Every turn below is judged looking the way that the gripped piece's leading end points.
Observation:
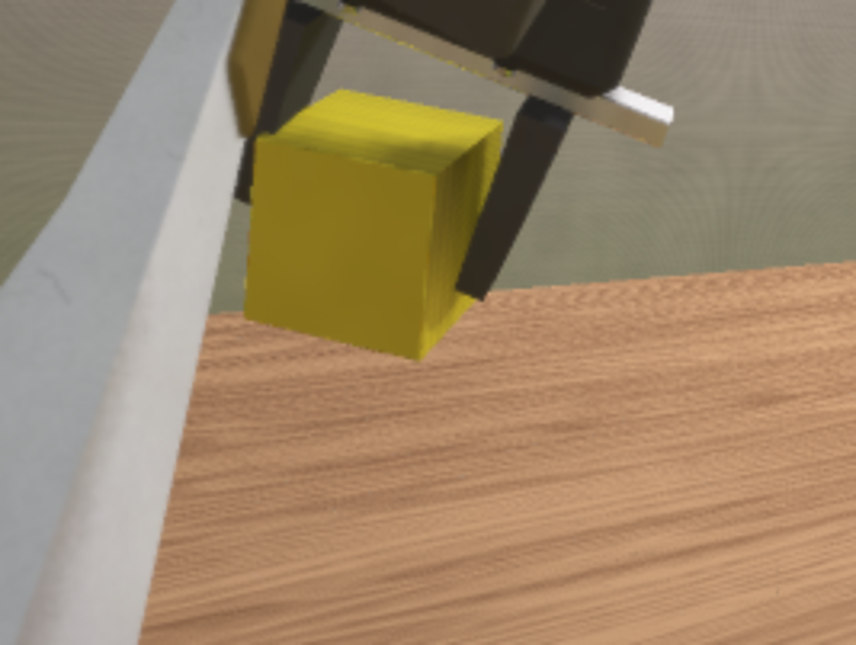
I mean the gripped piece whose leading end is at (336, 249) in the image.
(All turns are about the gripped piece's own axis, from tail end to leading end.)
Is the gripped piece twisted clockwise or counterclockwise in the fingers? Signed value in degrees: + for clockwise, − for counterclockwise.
+15
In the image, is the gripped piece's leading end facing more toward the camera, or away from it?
Toward
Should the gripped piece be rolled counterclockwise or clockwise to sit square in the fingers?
Counterclockwise
